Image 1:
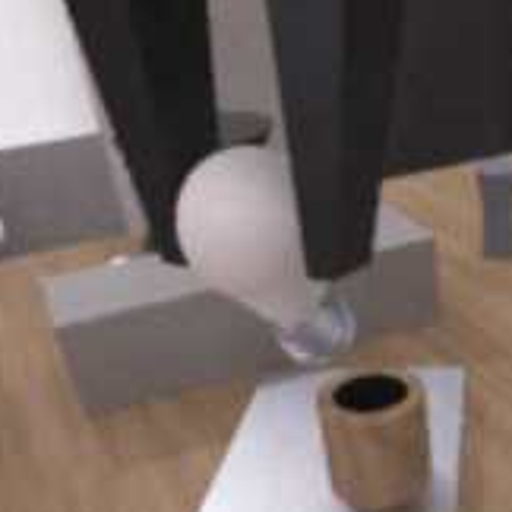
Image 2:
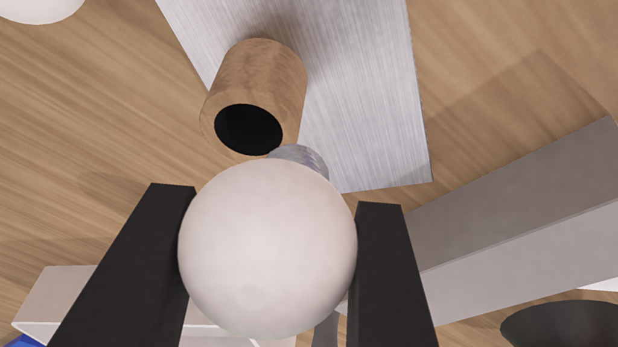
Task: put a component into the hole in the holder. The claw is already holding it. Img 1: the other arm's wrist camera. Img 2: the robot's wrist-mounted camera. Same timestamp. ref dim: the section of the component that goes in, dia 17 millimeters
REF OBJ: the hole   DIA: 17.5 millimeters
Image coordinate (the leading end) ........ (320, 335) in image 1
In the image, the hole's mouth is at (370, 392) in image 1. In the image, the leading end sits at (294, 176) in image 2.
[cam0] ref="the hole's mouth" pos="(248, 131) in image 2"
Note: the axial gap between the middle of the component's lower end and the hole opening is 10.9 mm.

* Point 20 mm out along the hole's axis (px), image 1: (360, 309)
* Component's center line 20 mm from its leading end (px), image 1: (284, 277)
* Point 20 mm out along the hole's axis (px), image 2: (230, 192)
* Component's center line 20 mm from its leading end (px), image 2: (283, 209)
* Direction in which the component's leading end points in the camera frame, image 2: [0.09, -0.31, 0.95]
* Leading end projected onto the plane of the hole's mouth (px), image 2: (300, 145)
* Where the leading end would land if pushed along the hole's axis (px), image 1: (326, 377)

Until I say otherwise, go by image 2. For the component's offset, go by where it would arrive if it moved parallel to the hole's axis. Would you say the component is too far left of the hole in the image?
No

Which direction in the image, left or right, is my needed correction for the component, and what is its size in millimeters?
Left, 13.4 mm

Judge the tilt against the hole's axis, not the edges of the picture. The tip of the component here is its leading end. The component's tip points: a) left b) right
b

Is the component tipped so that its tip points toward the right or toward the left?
Its tip points toward the right.

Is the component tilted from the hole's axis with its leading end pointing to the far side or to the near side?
Far side

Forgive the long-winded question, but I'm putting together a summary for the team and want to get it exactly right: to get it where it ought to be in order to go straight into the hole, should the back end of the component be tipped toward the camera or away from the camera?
Away
